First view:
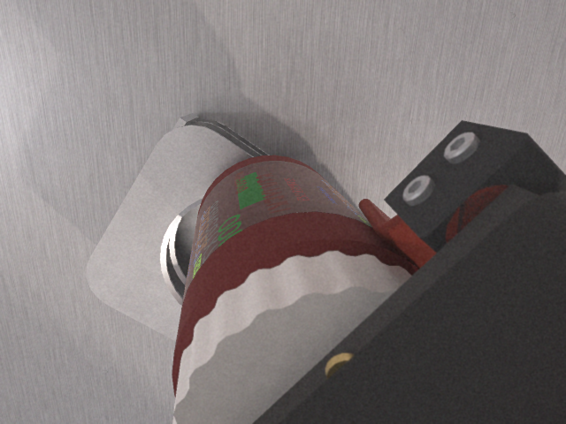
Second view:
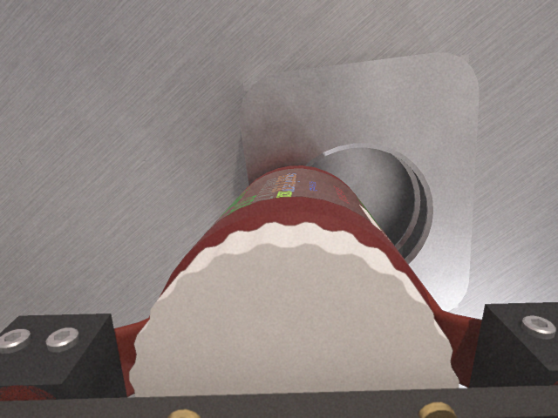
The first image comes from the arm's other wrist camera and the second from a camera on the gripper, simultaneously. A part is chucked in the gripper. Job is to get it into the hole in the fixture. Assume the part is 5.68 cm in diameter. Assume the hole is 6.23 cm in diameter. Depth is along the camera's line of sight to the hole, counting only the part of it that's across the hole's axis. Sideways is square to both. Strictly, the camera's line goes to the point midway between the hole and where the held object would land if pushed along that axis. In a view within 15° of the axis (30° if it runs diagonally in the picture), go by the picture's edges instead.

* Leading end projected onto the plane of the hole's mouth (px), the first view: (269, 218)
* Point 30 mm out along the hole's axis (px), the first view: (228, 302)
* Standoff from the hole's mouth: 5.8 mm
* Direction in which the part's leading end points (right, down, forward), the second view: [0.06, -0.22, 0.97]
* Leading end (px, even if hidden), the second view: (297, 233)
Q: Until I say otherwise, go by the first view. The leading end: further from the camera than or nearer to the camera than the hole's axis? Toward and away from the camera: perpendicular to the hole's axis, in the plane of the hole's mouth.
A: Nearer
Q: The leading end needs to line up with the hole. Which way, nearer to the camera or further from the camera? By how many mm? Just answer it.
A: Further, 23.3 mm
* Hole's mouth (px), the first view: (236, 264)
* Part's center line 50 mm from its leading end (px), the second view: (295, 282)
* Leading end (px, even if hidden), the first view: (269, 223)
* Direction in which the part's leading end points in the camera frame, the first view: [-0.15, -0.33, 0.93]
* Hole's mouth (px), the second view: (356, 220)
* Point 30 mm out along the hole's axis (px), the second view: (374, 250)
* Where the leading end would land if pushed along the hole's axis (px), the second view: (296, 227)
